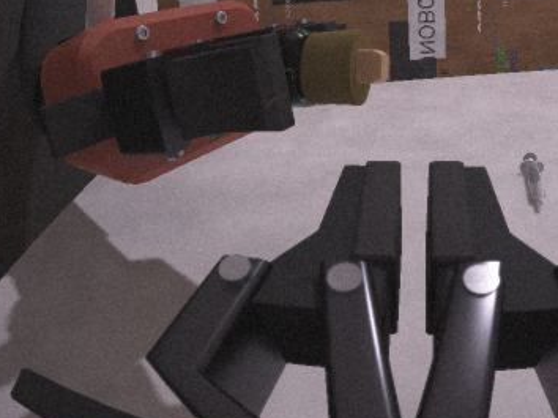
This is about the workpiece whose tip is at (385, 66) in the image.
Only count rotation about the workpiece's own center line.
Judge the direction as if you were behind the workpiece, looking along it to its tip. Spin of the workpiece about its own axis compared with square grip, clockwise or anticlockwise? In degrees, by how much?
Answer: 17° anticlockwise
